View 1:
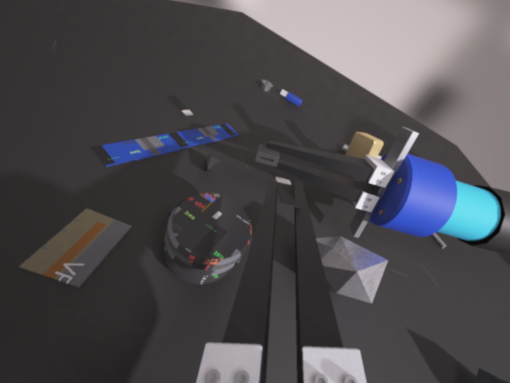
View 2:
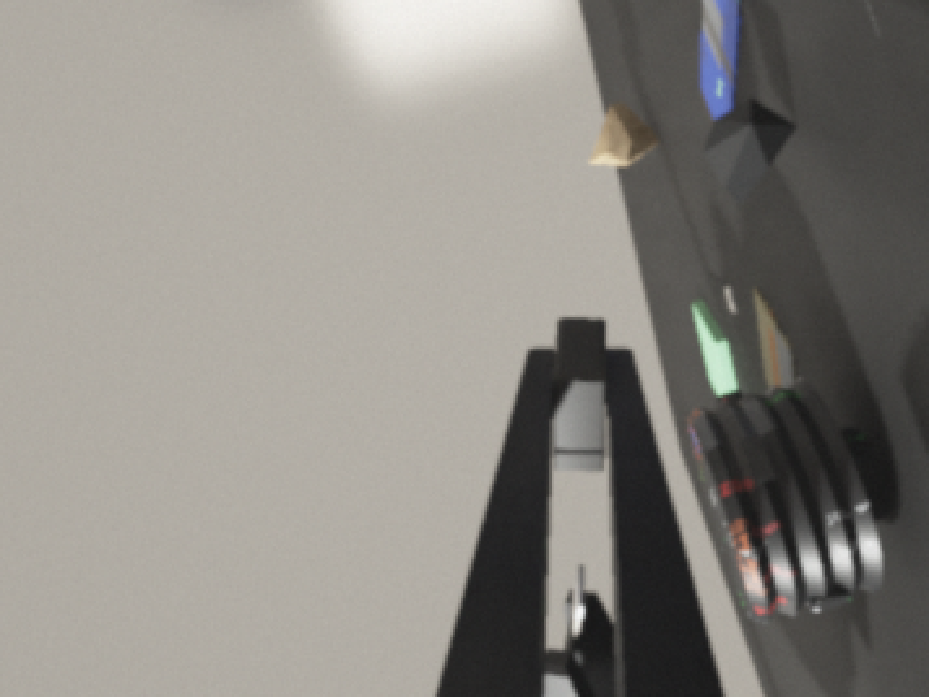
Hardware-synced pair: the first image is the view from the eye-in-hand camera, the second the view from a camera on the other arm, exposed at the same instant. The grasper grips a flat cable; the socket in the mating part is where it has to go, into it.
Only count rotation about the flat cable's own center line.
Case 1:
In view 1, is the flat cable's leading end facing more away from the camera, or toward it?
away
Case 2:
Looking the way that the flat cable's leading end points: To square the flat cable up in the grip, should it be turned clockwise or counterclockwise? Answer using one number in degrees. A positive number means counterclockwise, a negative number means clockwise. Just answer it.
16
